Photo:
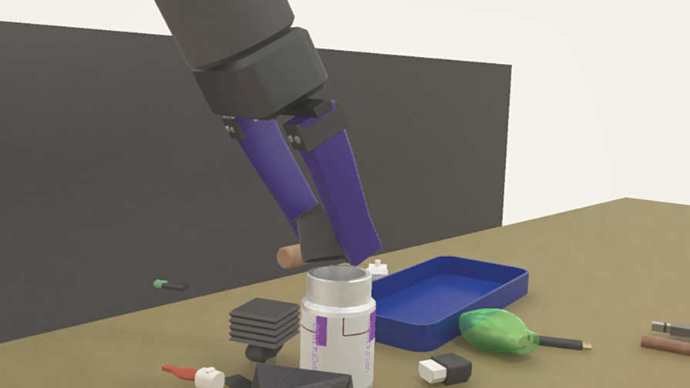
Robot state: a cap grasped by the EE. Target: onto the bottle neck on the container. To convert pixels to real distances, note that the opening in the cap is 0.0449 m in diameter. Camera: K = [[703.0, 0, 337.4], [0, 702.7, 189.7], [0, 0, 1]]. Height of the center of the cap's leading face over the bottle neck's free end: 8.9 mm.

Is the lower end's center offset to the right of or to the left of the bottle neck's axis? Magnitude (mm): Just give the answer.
left, 1.9 mm
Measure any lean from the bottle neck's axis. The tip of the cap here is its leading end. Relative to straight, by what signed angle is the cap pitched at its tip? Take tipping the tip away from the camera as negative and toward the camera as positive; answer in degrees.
+17.3°
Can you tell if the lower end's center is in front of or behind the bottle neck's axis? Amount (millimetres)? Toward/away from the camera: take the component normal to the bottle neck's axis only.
Hard to tell from this view: somewhere between 0.0 mm and 11.0 mm behind. I'd look again from closer, or from another side.
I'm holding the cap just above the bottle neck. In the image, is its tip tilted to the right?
Yes
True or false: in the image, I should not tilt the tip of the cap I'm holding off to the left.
False
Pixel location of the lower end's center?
[337, 257]
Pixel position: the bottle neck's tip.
[339, 272]
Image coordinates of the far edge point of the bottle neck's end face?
[339, 264]
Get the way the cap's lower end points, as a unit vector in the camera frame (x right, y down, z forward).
[0.13, 0.98, -0.16]
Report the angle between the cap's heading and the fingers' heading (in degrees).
35.7°
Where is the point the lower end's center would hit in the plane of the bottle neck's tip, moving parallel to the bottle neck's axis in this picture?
[336, 270]
